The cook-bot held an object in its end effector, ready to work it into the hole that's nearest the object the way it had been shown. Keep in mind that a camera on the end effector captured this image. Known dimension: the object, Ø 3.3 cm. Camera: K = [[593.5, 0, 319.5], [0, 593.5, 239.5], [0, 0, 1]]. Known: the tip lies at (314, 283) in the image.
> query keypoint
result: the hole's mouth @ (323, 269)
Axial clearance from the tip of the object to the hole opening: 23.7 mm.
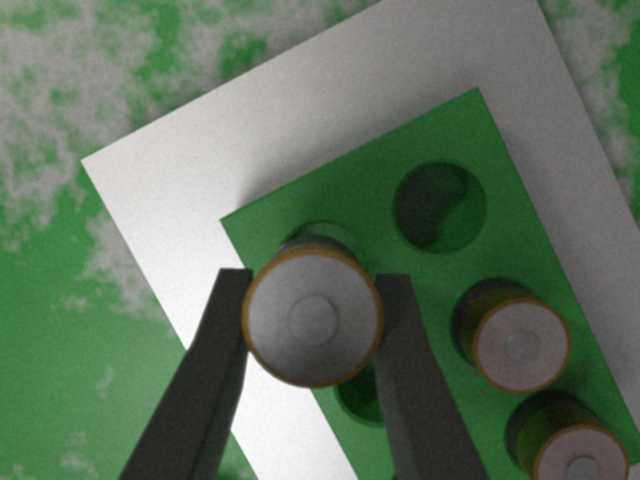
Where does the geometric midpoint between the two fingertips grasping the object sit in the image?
(313, 295)

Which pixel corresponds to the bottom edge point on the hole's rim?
(323, 314)

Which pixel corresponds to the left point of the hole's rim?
(277, 269)

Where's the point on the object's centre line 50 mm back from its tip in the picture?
(313, 310)

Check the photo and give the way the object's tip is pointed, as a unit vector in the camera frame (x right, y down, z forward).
[0.00, -0.06, 1.00]

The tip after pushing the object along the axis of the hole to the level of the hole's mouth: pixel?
(314, 270)

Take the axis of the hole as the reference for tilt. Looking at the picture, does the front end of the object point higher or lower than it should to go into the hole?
lower

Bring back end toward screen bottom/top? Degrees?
Toward screen bottom, 3.8°

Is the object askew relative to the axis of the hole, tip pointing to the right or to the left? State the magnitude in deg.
Left, 0.1°
